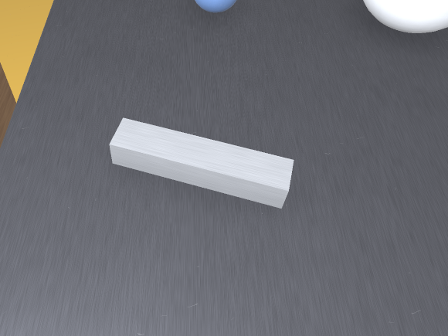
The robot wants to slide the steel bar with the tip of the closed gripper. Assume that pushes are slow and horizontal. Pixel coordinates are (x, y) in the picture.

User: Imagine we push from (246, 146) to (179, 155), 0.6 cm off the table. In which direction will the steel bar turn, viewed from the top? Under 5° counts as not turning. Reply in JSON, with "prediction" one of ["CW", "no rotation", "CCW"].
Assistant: {"prediction": "CCW"}
